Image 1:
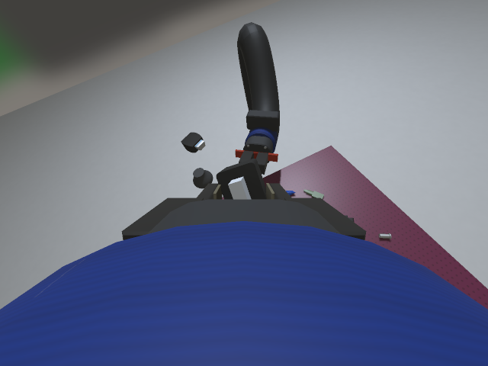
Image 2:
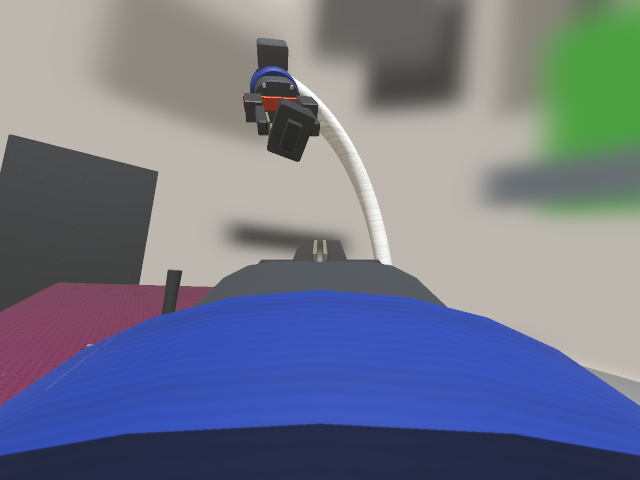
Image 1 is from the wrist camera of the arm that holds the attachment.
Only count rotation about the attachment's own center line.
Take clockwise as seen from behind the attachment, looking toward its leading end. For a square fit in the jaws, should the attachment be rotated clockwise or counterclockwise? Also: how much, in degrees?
clockwise, 18.8 degrees
